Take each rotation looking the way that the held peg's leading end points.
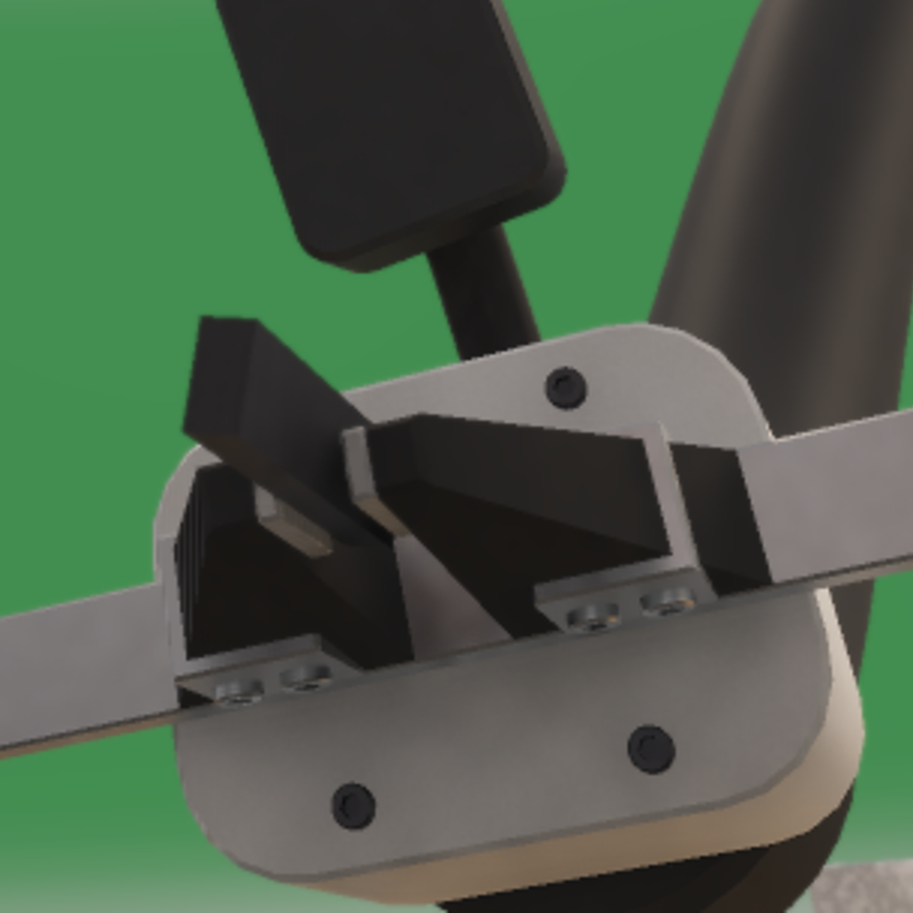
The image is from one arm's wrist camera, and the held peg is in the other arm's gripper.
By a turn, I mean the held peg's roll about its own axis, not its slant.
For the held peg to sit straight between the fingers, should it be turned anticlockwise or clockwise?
Clockwise
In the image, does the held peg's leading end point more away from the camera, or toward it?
Toward
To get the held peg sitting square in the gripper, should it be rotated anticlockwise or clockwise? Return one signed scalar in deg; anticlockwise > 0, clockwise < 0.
-18
